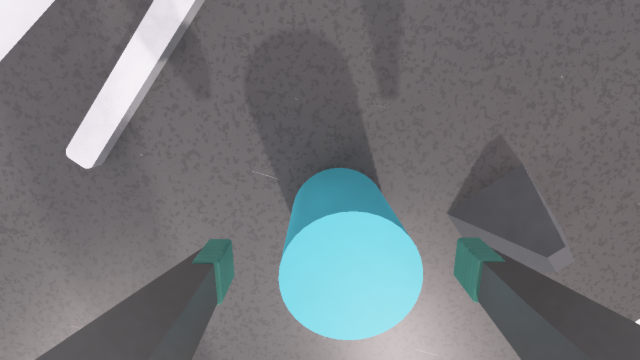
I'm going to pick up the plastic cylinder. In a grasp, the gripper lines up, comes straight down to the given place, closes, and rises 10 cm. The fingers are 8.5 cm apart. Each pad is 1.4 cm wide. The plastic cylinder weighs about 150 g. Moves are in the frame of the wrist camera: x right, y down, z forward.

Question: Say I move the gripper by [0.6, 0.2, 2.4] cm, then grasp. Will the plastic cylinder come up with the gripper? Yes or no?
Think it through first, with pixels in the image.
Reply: Open fingertips: [261, 250] and [446, 249]
Their height above the table: 4.4 cm
Way in: clear.
The fingers overlap it by 2.7 cm from their tips.
Width at the pads: 5.3 cm
Once gripped, the pads press on it head-on.
Weight: about 150 g
Center of mass: [343, 238], 0.1 cm horizontally from the middle of where it's gripped
The pads can hold that.
Answer: Yes

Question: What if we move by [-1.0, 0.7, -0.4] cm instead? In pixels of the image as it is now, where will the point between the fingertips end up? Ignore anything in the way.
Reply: [318, 278]

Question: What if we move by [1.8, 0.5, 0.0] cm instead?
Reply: [390, 269]

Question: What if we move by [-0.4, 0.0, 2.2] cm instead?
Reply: [331, 245]

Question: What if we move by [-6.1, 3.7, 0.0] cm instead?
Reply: [185, 353]

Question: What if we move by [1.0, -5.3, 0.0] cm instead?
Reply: [369, 120]

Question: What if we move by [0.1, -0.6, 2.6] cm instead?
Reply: [341, 231]

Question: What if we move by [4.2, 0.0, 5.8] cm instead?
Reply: [410, 232]
